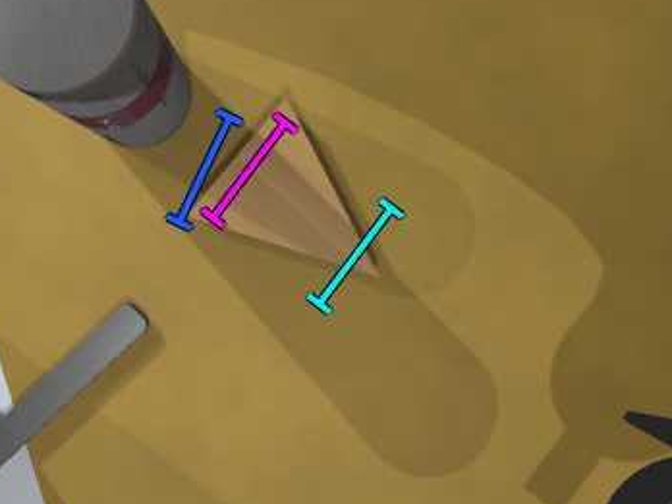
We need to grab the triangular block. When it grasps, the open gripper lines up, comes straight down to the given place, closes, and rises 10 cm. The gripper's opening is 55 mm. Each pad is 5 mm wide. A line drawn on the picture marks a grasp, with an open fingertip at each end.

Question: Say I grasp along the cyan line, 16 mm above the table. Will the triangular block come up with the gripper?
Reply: Yes.
